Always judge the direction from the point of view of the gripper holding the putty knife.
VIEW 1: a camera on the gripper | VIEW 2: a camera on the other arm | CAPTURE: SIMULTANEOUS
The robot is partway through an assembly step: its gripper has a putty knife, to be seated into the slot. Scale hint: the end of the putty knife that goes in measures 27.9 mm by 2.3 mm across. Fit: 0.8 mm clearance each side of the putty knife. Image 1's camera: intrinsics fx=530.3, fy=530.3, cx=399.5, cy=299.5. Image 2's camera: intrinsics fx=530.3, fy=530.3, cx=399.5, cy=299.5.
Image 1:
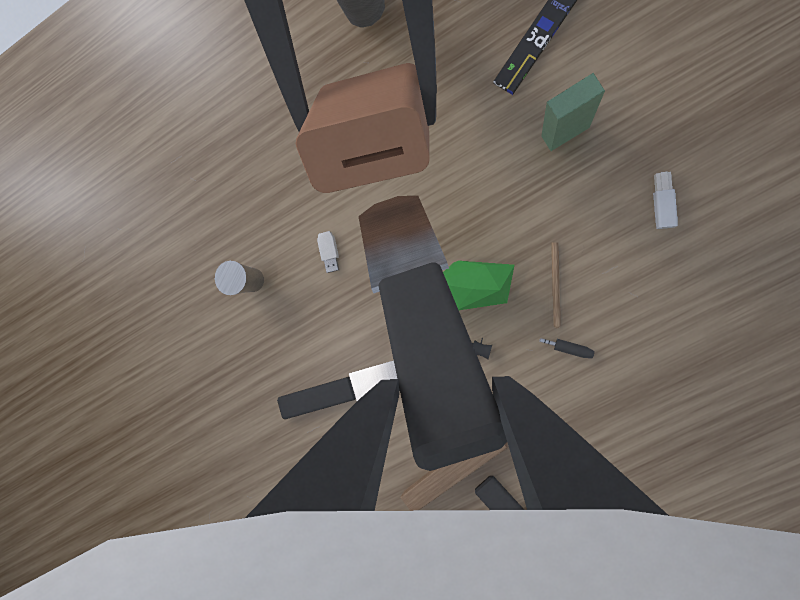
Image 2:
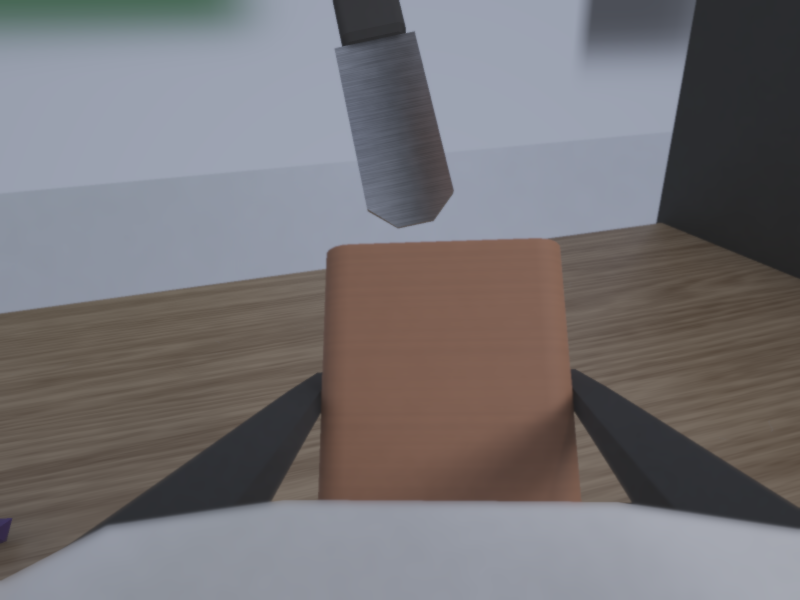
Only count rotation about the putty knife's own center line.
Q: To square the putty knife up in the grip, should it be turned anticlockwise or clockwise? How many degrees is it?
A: 12 deg clockwise
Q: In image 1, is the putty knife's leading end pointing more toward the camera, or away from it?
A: Away
